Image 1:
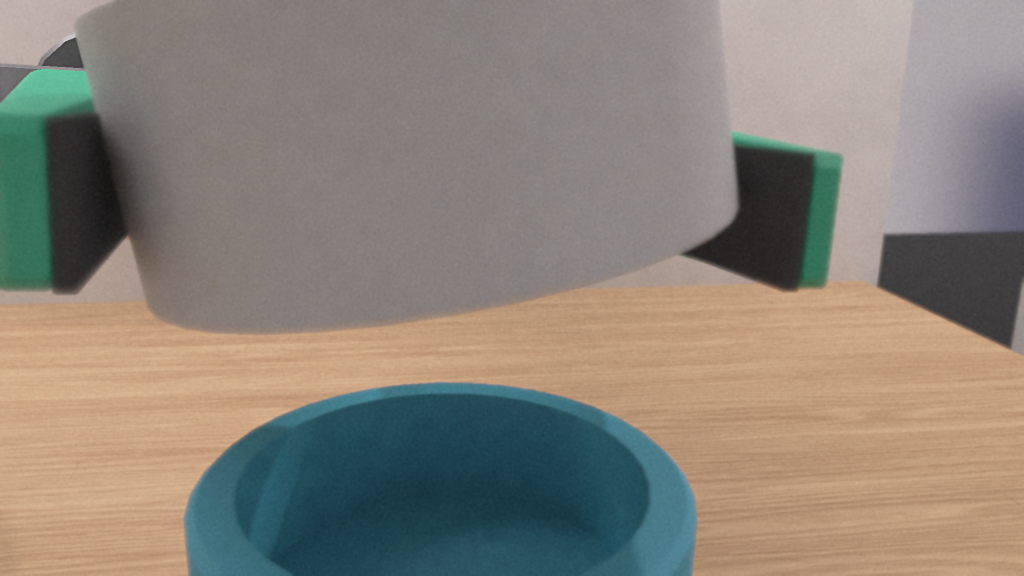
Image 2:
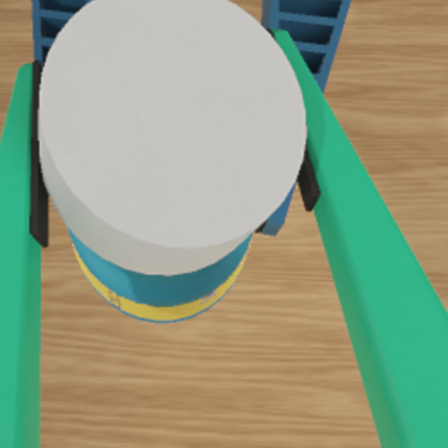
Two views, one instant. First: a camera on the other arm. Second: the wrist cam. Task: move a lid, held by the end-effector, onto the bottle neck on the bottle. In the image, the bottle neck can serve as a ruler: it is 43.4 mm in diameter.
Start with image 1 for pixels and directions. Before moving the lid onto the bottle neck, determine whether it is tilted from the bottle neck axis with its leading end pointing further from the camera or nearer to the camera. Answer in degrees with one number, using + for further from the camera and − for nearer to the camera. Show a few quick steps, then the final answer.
Leading end at (445,241)
10 mm back along its center line: (425,124)
If it were straight, that would be at (445,123)
The difference has a component of 0.7 px further from the camera
At about 1.32 px/mm, that's 0.7 / 1.32 = 0.5 mm
Its back end leans asin(0.5 / 10) = 3° that way, so its leading end points nearer to the camera
Answer: -3

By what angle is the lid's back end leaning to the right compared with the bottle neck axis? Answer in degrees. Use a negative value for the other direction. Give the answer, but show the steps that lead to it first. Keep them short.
Leading end at (445,241)
10 mm back along its center line: (425,124)
If it were straight, that would be at (445,123)
The difference has a component of 20.4 px to the left
At about 12.15 px/mm, that's 20.4 / 12.15 = 1.7 mm
Its back end leans asin(1.7 / 10) = 10° that way, so its leading end points to the right
Answer: -10

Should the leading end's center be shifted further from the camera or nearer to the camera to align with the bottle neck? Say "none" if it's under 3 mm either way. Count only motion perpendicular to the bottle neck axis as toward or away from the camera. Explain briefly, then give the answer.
Image 1: leading end at (445,241), bottle neck at (445,475)
Image 2: leading end at (156,136), bottle neck at (159,158)
Let g be the gap along the axis, d the offset away from image 1's camera, and s the offset to the right in image 1
s ≈ 0.1 mm
In image 1 it looks 19.5 mm out along the axis: 0.88 g + 0.48 d = 19.5
In image 2 it looks 4.0 mm out along the axis: 0.39 g - 0.92 d + 0.09 s = 4.0
Solving: g = 19.9 mm, d = 4.1 mm
Answer: nearer

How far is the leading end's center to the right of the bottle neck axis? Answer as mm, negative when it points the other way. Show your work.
Leading end at (445,241), bottle neck at (445,475)
Gap along the axis ≈ 20.1 mm
Pushed straight on, it lands at (446,453)
Its miss has a component of 1.1 px to the right
Scale that way ≈ 11.15 px/mm
Offset = 1.1 / 11.15 = 0.1 mm
Answer: 0.1
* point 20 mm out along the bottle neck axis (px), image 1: (444,254)
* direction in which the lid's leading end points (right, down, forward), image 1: [0.15, 0.96, 0.24]
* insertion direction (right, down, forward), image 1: [-0.02, 0.96, 0.28]
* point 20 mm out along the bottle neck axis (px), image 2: (158,118)
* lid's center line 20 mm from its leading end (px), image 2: (173,95)
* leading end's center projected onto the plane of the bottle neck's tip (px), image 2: (157,175)

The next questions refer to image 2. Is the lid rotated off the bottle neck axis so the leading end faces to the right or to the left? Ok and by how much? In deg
left, 9 degrees

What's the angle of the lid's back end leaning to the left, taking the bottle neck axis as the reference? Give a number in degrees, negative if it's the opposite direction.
-9
